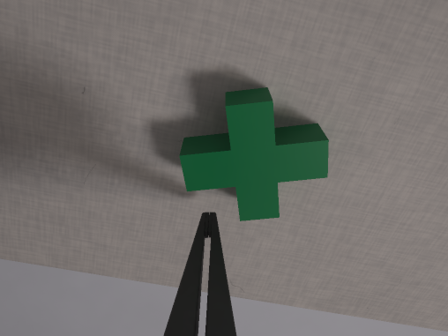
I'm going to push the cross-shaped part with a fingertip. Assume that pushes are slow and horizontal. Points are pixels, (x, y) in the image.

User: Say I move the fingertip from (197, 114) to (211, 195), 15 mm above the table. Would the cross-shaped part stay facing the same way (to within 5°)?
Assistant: No.
